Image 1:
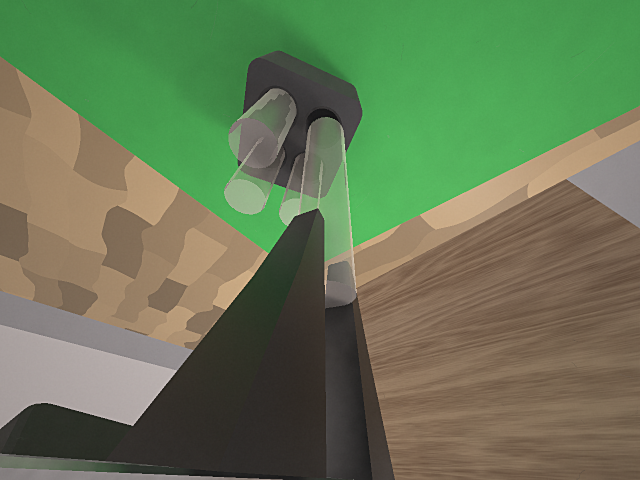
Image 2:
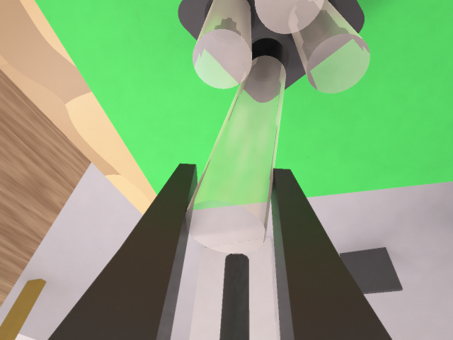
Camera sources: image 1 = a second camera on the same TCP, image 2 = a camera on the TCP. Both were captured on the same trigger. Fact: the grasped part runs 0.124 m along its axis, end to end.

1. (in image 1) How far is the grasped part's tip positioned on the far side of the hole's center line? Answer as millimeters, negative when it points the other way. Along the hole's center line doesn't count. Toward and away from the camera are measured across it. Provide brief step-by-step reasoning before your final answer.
Image 1: tip at (325, 135), hole at (322, 128)
Image 2: tip at (265, 76), hole at (265, 60)
Let g be the gap along the axis, d the offset away from image 1's camera, and s the offset to the right in image 1
s ≈ 3.3 mm
In image 1 it looks 3.8 mm out along the axis: 0.3 g + 0.95 d - 0.03 s = 3.8
In image 2 it looks 9.5 mm out along the axis: 0.37 g - 0.66 d + 0.65 s = 9.5
Solving: g = 17.4 mm, d = -1.4 mm
So: -1.4

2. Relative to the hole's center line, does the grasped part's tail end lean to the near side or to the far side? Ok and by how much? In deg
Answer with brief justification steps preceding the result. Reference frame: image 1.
If it were straight, the grasped part would be seen about 19° from end-on
It's seen about 28° from end-on
Its tail end leans 28 - 19 = 9° to the far side, so its tip points to the near side
So: 9° to the far side

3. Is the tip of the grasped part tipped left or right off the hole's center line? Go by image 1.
left
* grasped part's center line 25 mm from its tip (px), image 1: (325, 154)
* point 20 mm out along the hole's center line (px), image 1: (320, 137)
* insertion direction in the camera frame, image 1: [0.06, -0.69, 0.72]
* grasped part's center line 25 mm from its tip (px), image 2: (260, 92)
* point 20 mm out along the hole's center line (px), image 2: (267, 72)
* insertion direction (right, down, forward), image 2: [0.06, -0.69, 0.72]
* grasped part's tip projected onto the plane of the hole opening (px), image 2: (264, 65)
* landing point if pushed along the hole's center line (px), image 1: (326, 127)

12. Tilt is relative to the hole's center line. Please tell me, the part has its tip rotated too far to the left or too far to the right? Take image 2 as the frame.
Too far to the right.

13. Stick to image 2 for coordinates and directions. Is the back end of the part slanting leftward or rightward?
It slants leftward.
